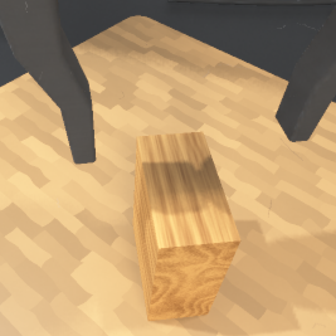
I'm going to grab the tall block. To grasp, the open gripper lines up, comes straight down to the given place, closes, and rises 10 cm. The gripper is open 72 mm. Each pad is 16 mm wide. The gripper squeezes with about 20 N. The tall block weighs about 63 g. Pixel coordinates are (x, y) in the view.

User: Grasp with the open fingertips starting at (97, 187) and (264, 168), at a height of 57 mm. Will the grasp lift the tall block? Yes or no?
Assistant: Yes
